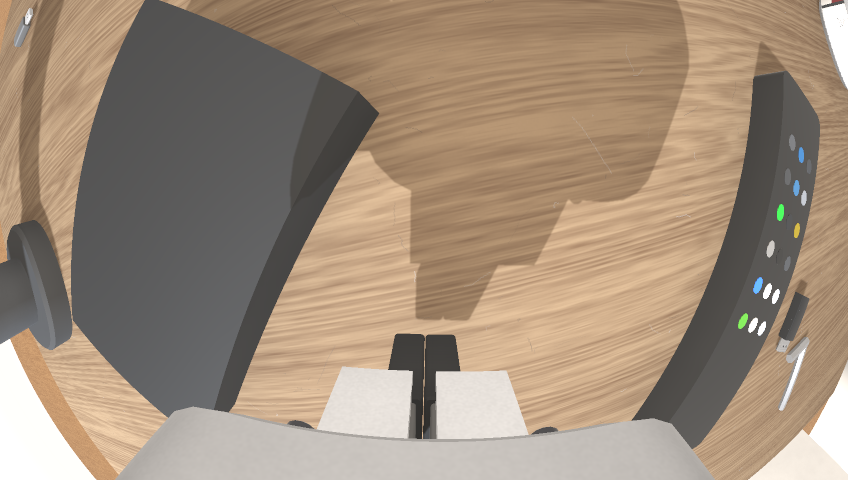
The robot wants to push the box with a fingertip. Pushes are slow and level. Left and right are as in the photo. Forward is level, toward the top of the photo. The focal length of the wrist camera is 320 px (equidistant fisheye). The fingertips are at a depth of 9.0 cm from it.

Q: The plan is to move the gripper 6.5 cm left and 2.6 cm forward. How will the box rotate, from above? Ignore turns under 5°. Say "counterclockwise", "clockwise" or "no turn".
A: no turn
